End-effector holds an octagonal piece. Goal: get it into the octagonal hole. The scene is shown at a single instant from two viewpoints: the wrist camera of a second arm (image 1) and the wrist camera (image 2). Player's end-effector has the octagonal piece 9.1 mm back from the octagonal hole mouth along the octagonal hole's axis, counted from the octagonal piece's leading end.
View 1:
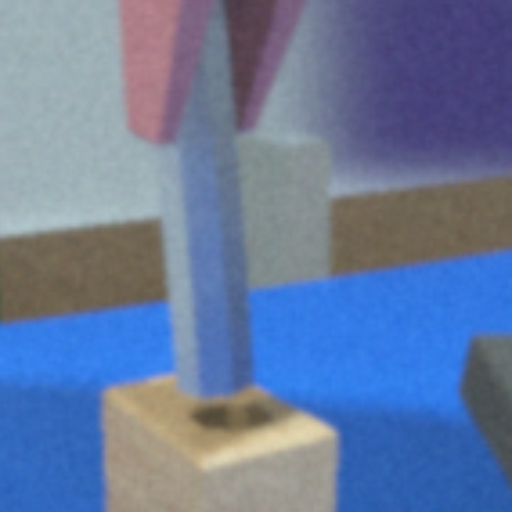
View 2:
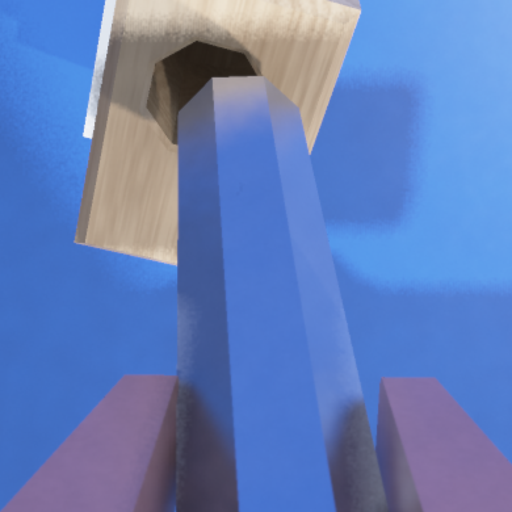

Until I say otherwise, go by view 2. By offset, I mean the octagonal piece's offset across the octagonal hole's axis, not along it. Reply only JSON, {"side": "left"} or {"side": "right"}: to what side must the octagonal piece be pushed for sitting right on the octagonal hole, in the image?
{"side": "left"}

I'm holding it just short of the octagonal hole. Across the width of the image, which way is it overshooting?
To the right.

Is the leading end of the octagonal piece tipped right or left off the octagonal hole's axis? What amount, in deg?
Left, 4°

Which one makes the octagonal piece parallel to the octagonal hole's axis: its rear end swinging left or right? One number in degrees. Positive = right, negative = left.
-4
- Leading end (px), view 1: (216, 381)
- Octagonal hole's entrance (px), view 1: (232, 413)
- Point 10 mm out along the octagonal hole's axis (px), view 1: (232, 371)
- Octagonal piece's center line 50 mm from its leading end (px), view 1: (196, 155)
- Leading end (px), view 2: (239, 132)
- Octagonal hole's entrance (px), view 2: (206, 102)
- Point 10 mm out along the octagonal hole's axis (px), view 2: (202, 135)
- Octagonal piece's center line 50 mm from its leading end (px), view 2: (265, 381)
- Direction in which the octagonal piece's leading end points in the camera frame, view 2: [-0.08, -0.65, 0.76]
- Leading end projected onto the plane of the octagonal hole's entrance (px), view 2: (240, 103)
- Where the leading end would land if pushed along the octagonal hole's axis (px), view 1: (216, 420)

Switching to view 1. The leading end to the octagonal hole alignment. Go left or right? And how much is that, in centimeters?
Right, 0.4 cm

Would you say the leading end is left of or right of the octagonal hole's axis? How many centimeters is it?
Left, 0.4 cm
